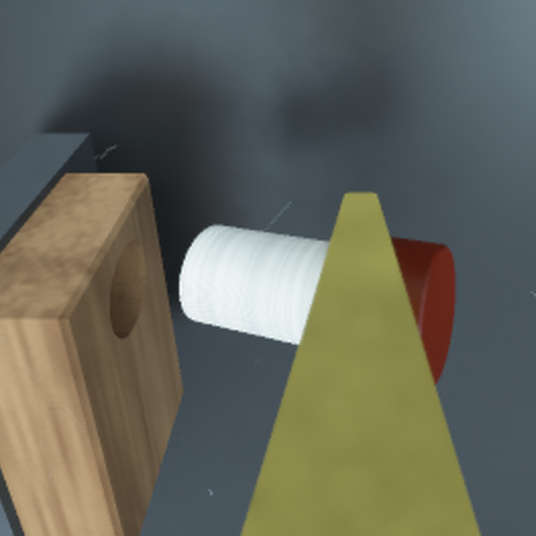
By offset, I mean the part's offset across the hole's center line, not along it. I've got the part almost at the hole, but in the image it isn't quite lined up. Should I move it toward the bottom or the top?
bottom
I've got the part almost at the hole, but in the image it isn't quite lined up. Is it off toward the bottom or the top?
top
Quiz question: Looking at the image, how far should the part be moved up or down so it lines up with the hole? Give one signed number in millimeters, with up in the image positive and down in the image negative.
-3.2 mm
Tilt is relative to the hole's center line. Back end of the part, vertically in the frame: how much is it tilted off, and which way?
9°, down
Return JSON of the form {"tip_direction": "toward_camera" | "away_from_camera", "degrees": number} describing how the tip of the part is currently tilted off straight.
{"tip_direction": "away_from_camera", "degrees": 21}
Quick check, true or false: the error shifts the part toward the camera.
True
